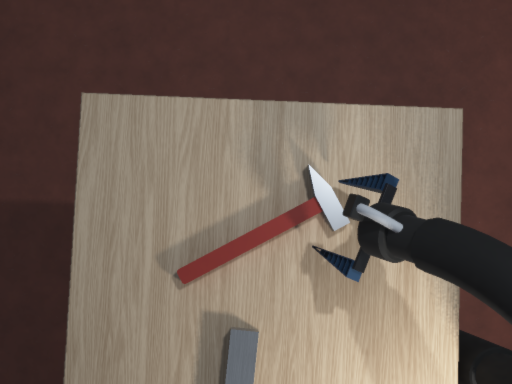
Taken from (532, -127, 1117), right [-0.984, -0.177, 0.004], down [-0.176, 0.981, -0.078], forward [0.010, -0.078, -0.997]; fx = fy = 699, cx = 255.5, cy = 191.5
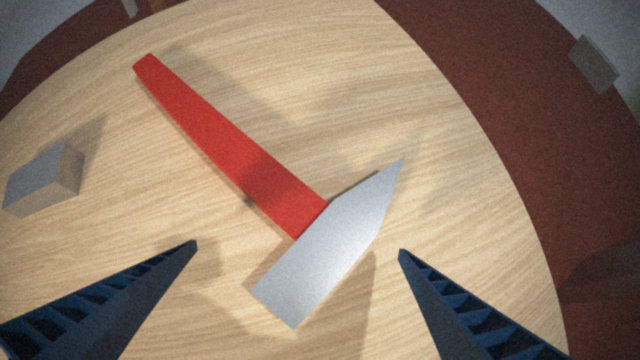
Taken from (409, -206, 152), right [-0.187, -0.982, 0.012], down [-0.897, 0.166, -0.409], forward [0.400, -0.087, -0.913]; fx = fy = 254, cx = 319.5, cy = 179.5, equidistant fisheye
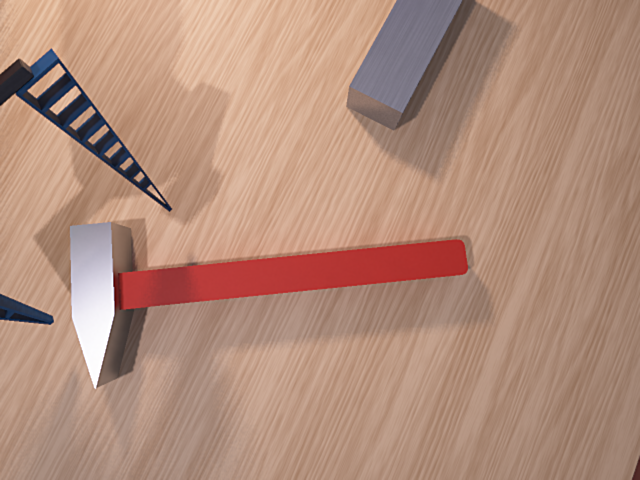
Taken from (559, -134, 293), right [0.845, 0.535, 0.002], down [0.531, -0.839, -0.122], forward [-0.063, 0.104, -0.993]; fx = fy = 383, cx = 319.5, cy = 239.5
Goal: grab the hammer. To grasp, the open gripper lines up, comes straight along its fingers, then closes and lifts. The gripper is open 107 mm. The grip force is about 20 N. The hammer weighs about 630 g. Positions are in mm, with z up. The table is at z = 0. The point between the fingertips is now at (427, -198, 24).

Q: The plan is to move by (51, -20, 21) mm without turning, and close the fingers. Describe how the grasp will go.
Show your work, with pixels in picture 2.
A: Open fingertips: (214, 137) and (416, 142)
Their height above the table: 45 mm
Way in: clear.
Between the pads: nothing. They close 26 mm to the side of it.
Answer: The fingers miss it, and close on air.

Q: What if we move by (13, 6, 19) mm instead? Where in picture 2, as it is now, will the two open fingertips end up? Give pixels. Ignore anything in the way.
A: (170, 214) and (392, 224)

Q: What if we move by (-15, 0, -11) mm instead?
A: (207, 274) and (398, 282)

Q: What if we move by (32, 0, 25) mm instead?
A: (175, 172) and (395, 178)
